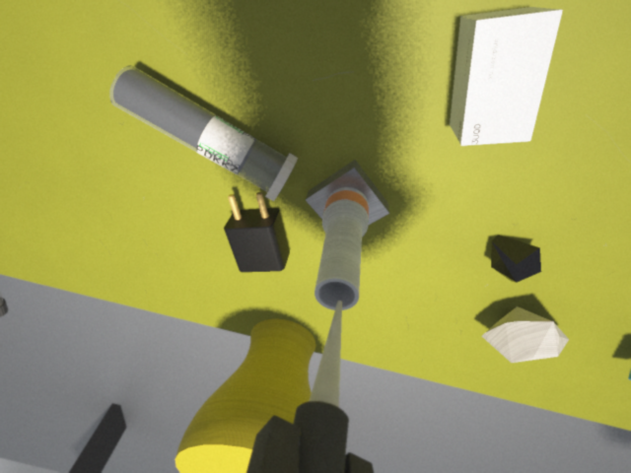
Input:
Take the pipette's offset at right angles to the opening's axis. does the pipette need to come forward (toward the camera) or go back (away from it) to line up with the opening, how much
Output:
forward, 1.6 mm
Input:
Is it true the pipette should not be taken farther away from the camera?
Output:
Yes
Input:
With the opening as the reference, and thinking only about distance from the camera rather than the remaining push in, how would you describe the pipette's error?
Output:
Further from the camera than the target
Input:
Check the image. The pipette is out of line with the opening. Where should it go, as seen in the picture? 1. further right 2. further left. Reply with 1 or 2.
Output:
2
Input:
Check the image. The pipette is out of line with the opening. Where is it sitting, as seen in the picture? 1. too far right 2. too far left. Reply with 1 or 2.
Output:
1
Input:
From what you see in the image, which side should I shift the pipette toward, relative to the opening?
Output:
The left
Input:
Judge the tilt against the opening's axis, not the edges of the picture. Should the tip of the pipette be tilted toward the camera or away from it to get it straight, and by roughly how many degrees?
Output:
Away from the camera, 4°
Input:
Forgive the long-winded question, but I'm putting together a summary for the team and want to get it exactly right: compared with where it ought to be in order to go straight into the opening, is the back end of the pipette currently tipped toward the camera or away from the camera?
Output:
Away
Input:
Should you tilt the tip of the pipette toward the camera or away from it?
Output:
away
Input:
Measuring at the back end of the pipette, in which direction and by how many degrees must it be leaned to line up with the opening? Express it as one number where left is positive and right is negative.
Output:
-2°
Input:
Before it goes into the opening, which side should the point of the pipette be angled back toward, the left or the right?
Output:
It should be angled back toward the left.
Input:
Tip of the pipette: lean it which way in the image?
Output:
Left
